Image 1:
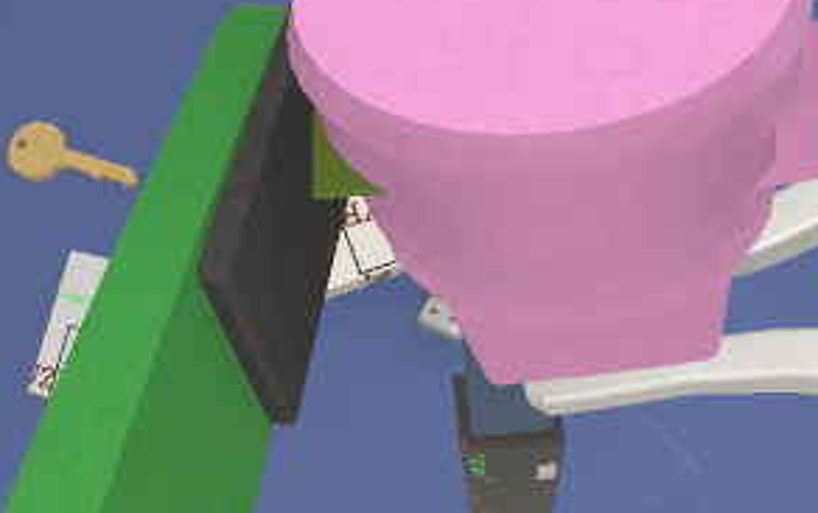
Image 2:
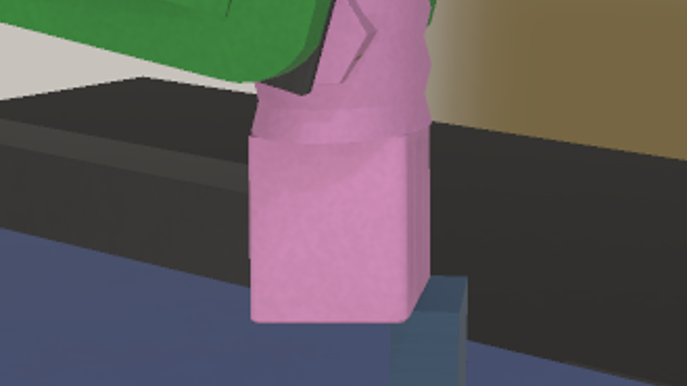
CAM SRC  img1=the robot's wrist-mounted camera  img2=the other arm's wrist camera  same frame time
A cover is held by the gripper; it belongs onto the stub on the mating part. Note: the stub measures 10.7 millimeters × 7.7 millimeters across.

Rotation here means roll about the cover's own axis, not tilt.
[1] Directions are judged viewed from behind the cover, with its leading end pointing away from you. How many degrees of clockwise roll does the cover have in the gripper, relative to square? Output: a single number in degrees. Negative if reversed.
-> -8
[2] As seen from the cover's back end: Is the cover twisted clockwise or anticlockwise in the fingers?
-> Anticlockwise
